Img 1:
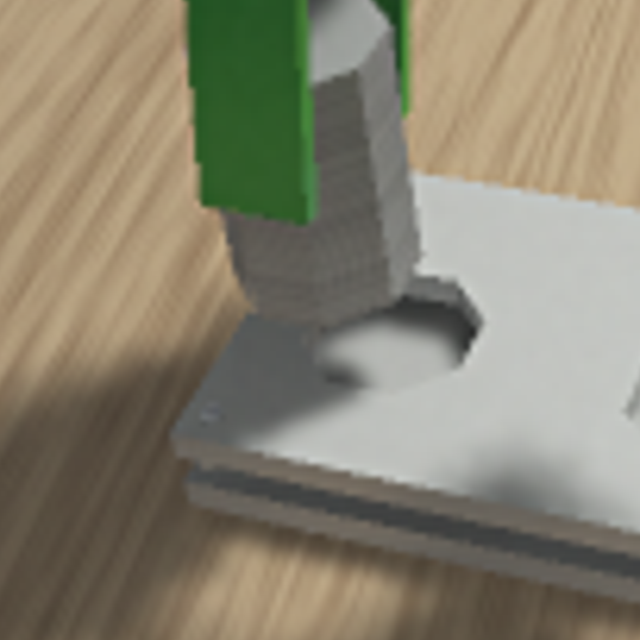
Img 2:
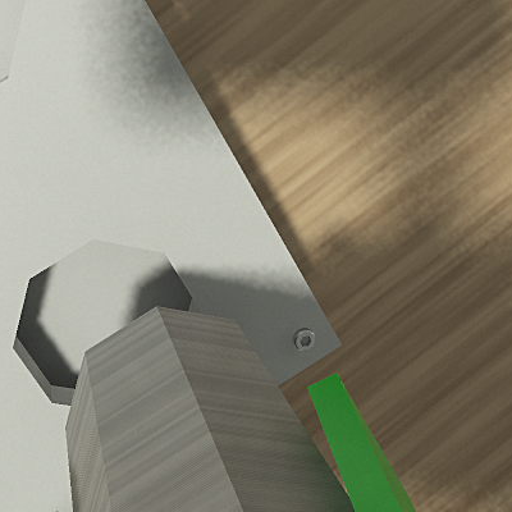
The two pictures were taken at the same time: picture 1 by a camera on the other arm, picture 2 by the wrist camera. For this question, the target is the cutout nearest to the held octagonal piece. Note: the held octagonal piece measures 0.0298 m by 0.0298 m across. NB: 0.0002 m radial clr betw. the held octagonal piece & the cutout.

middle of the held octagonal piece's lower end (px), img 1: [328, 266]
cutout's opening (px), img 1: [392, 329]
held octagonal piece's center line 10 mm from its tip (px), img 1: [319, 219]
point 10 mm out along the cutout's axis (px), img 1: [386, 286]
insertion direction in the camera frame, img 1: [-0.03, 0.70, 0.71]
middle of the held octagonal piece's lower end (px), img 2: [170, 403]
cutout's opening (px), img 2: [107, 328]
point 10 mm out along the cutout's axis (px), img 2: [114, 357]
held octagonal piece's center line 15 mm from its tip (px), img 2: [194, 469]
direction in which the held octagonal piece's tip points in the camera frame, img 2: [-0.16, -0.18, 0.97]
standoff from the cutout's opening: 16.2 mm
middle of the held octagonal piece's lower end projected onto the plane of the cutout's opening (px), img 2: [152, 351]
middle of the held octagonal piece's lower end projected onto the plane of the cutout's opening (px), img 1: [340, 337]
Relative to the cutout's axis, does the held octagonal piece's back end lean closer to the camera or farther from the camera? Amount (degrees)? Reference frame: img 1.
0°
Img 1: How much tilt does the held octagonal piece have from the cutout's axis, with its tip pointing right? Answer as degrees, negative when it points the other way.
1
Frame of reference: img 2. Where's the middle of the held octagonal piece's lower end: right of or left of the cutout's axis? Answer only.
right
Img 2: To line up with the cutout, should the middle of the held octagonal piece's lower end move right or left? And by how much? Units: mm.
6.3 mm left
